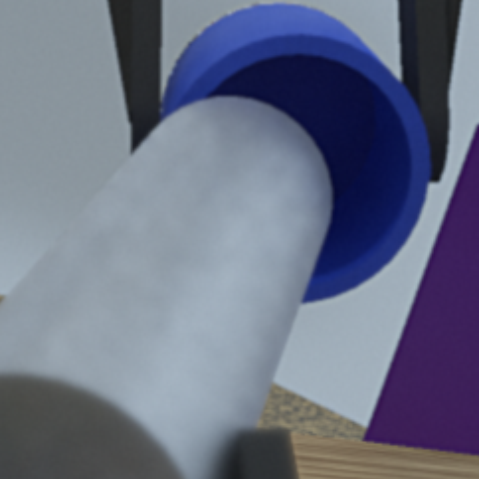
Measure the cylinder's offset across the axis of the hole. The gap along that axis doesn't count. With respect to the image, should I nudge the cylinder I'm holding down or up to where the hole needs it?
up

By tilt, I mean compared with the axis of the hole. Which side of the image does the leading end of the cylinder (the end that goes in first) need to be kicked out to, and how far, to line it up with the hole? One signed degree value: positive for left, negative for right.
11°

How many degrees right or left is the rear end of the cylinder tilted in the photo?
11° left.

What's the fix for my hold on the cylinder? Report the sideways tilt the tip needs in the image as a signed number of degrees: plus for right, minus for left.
-11°

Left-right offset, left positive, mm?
8.4 mm

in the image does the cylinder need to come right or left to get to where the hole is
right

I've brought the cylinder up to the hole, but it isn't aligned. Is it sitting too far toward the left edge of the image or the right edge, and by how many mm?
The left edge, 8.4 mm

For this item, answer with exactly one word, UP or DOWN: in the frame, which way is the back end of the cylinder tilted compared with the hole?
DOWN
